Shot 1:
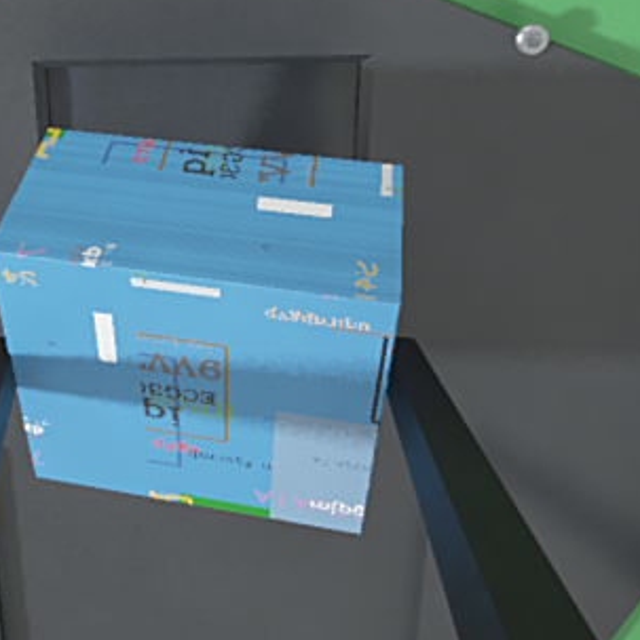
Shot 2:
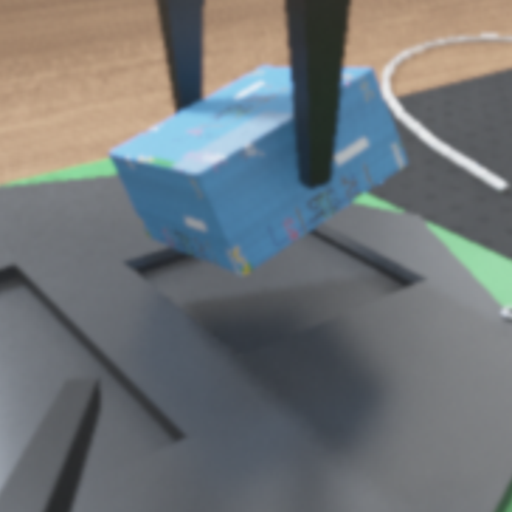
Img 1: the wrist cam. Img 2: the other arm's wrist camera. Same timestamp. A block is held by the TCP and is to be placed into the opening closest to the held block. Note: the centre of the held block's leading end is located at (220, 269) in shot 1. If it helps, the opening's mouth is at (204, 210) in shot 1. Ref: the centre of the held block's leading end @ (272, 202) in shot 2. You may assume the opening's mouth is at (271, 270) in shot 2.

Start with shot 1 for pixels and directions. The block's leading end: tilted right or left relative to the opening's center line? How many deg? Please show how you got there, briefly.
Leading end at (220, 269)
20 mm back along its center line: (198, 364)
If it were straight, that would be at (225, 338)
The difference has a component of 29.1 px left
At about 6.59 px/mm, that's 29.1 / 6.59 = 4.4 mm
Its back end leans asin(4.4 / 20) = 13° that way, so its leading end points right
So: 13 degrees right

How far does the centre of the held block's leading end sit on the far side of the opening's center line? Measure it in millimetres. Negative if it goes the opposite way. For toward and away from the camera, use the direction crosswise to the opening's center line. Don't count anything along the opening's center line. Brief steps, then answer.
Shot 1: leading end at (220, 269), opening at (204, 210)
Shot 2: leading end at (272, 202), opening at (271, 270)
Let g be the gap along the axis, d the offset away from shot 1's camera, and s the offset to the right in shot 1
s ≈ 2.1 mm
In shot 1 it looks 10.1 mm out along the axis: 0.45 g + 0.89 d - 0.01 s = 10.1
In shot 2 it looks 18.1 mm out along the axis: 0.89 g - 0.28 d - 0.37 s = 18.1
Solving: g = 21.4 mm, d = 0.6 mm
So: 0.6

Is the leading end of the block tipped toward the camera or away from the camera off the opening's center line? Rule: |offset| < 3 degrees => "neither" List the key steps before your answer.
Leading end at (220, 269)
20 mm back along its center line: (198, 364)
If it were straight, that would be at (225, 338)
The difference has a component of 29.2 px away from the camera
At about 5.54 px/mm, that's 29.2 / 5.54 = 5.3 mm
Its back end leans asin(5.3 / 20) = 15° that way, so its leading end points toward the camera
So: toward
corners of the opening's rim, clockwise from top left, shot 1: (43, 70), (363, 65), (348, 335), (63, 340)
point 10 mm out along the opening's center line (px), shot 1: (206, 235)
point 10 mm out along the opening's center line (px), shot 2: (270, 238)
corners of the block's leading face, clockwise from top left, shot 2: (148, 238), (294, 147), (408, 164), (243, 276)
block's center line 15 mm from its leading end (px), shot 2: (252, 154)
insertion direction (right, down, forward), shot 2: [0.01, 0.94, 0.35]
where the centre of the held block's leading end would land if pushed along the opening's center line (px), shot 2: (274, 273)
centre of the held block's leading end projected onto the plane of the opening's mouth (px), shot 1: (215, 212)
